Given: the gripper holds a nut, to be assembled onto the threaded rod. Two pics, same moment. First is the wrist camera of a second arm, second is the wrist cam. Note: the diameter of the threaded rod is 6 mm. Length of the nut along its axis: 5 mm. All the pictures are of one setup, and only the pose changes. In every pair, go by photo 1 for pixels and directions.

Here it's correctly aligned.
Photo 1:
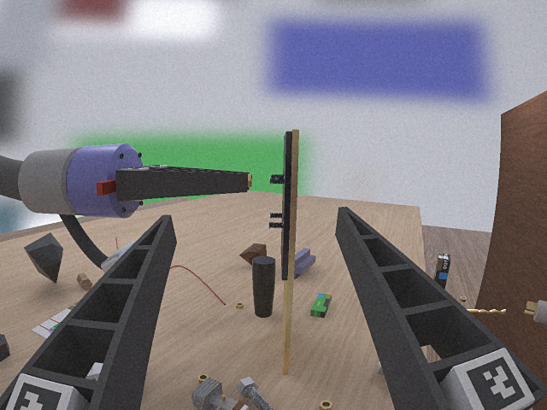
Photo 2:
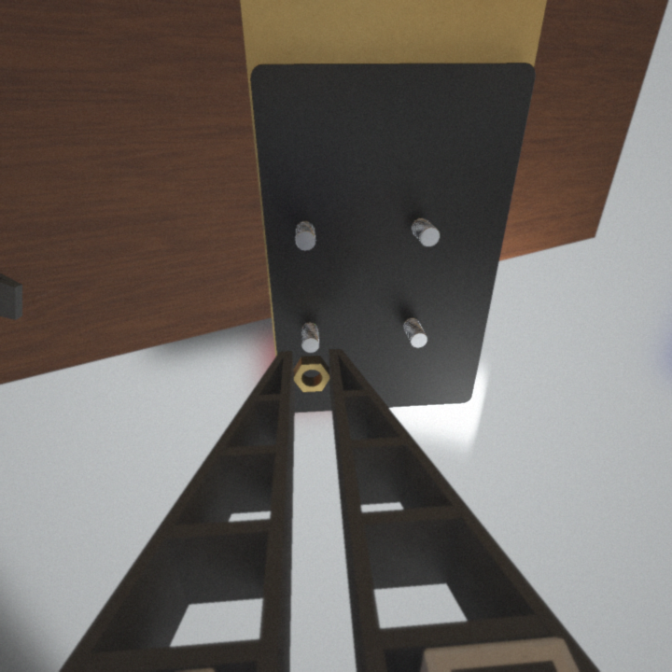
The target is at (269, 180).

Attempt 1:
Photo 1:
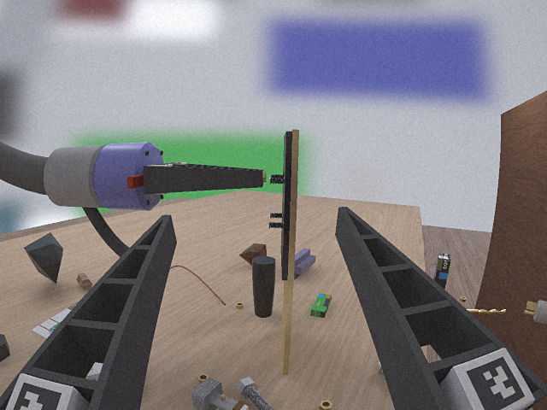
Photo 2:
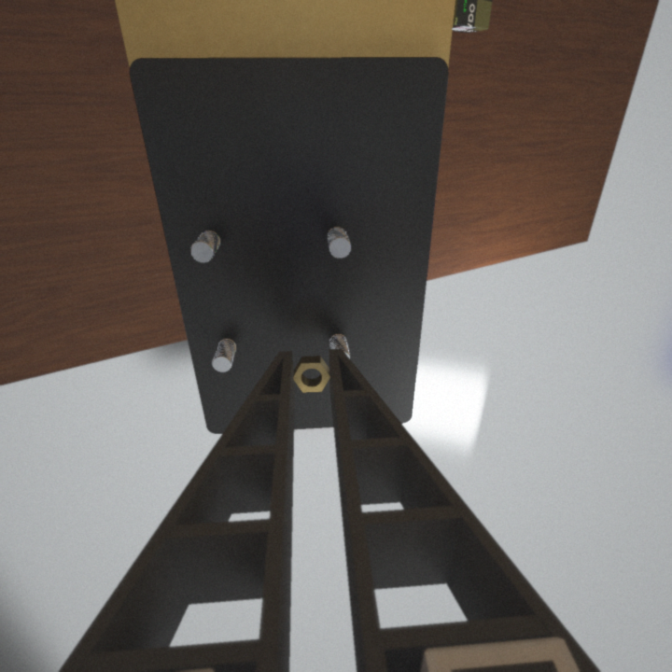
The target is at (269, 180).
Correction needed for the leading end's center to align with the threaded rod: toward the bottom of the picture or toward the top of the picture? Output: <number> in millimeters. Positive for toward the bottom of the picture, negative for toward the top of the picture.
3

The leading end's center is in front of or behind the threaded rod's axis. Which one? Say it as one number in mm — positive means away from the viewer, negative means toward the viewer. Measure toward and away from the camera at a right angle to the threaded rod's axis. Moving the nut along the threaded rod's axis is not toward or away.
27

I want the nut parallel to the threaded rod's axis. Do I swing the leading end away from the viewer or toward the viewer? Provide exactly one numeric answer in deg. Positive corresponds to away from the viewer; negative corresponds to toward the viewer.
-1.0

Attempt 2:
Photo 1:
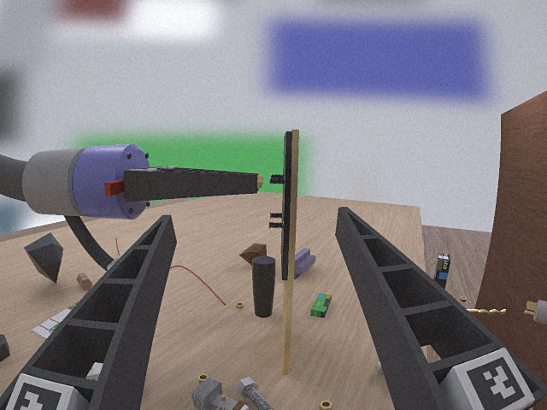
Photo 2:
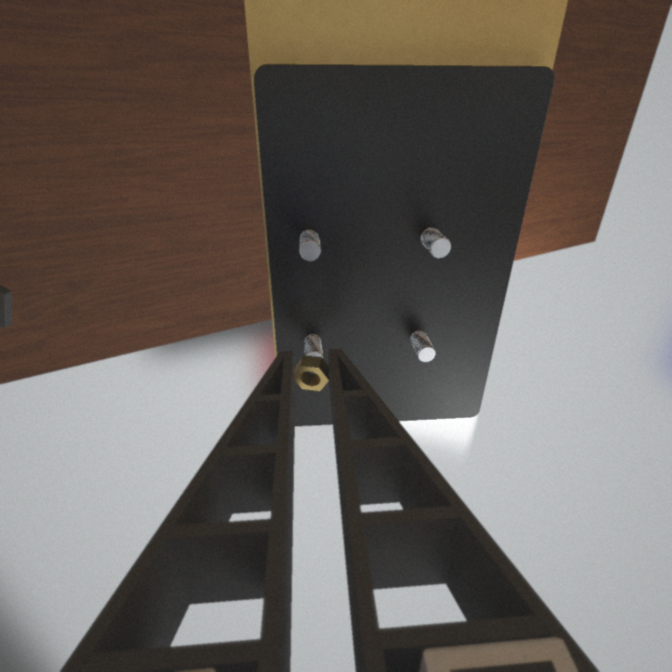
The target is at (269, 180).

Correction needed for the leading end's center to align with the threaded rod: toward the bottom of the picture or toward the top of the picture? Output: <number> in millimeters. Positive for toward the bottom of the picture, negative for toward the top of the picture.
-1

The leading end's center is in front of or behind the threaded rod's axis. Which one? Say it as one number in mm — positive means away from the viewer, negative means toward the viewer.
0

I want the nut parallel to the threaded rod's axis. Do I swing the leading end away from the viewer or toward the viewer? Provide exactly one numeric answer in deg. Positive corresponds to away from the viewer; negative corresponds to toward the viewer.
-14.4
